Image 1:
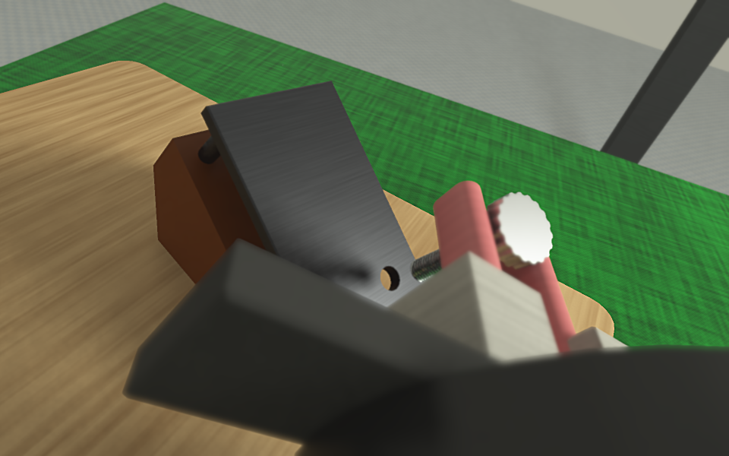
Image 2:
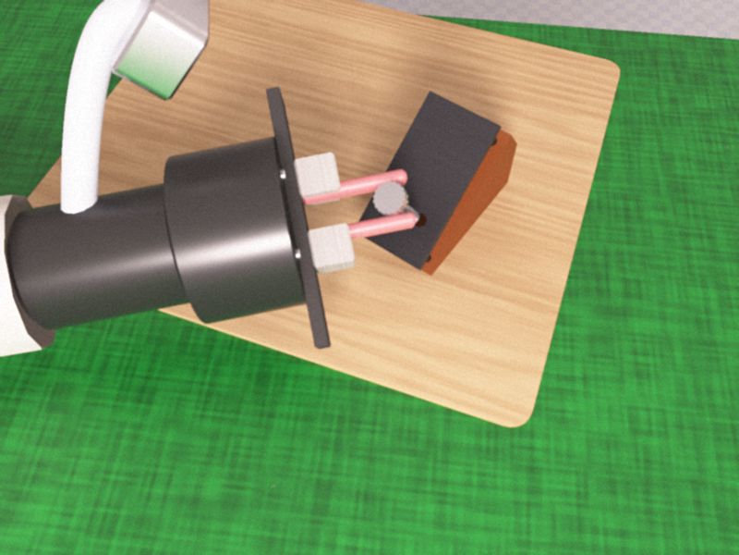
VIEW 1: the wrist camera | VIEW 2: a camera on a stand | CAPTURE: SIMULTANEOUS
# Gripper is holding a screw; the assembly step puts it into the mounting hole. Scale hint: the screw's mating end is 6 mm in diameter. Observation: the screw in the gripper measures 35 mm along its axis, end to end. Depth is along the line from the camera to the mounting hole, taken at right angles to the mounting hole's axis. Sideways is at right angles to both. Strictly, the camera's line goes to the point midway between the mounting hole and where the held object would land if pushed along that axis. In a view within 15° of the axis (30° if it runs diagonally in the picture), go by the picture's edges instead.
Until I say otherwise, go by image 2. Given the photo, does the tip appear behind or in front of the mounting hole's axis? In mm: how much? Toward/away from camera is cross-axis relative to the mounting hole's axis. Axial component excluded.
0.0 mm
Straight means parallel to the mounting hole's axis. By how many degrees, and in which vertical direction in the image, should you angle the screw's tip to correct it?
6° up
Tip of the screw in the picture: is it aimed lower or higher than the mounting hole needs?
lower
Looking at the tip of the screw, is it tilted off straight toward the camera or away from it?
Toward
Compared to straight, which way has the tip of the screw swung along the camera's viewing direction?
Toward the camera
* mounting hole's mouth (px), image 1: (390, 278)
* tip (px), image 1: (419, 270)
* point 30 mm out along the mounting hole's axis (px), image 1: (475, 254)
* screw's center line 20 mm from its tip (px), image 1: (474, 248)
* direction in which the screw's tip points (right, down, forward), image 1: [-0.50, 0.32, 0.81]
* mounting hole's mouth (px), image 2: (419, 220)
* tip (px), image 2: (413, 217)
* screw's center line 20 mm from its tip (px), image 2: (399, 206)
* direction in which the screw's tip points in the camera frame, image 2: [0.34, 0.16, 0.92]
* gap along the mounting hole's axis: 11.5 mm
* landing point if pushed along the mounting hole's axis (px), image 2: (419, 220)
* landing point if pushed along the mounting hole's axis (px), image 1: (390, 278)
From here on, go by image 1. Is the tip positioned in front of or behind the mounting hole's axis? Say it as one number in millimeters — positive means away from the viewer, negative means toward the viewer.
0.1
